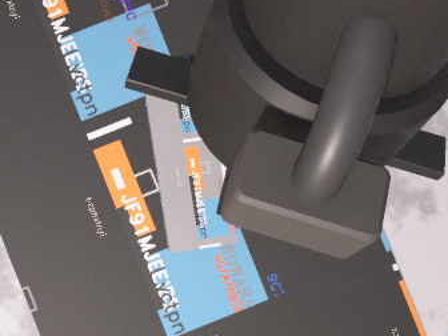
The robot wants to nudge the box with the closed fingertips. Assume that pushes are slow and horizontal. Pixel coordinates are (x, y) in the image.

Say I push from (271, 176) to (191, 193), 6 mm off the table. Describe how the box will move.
It slides, and turns clockwise by about 20° (seen from above).
